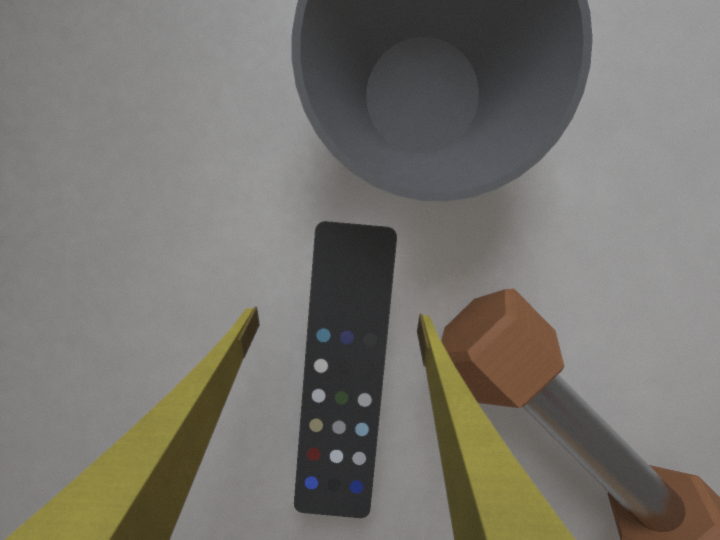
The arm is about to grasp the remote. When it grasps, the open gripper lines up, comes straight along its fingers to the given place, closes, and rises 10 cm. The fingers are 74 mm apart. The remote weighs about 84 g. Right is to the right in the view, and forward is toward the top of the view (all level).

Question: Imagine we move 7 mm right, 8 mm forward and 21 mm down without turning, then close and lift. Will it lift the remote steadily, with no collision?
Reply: Yes

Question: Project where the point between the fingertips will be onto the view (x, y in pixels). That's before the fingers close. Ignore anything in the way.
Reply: [353, 294]

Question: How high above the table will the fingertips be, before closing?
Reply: 9 mm

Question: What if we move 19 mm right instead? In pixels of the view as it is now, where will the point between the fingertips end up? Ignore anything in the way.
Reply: [379, 319]

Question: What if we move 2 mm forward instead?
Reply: [338, 314]

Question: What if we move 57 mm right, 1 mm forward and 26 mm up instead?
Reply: [481, 331]
